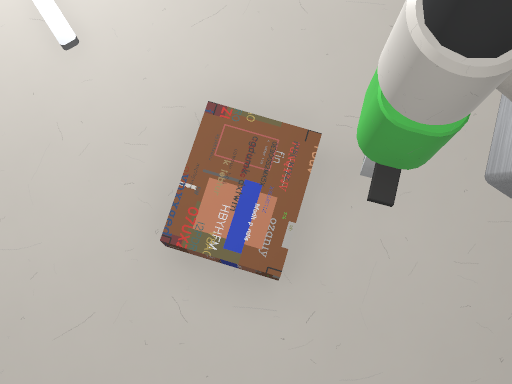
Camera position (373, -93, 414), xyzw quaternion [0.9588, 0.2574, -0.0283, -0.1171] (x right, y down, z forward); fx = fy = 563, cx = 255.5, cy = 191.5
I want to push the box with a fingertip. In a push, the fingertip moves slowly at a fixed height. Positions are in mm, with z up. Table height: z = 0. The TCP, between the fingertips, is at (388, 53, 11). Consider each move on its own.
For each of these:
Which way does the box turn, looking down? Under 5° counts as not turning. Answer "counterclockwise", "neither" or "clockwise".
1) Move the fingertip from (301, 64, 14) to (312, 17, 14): neither
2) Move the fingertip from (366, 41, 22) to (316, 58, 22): counterclockwise
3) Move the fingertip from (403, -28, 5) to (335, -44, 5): clockwise
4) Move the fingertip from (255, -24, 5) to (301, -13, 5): neither
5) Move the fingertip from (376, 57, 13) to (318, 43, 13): counterclockwise
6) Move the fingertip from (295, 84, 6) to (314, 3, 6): neither
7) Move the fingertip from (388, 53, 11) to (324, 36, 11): counterclockwise
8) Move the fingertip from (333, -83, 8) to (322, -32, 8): neither
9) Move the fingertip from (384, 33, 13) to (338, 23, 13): counterclockwise
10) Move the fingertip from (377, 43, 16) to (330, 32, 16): counterclockwise
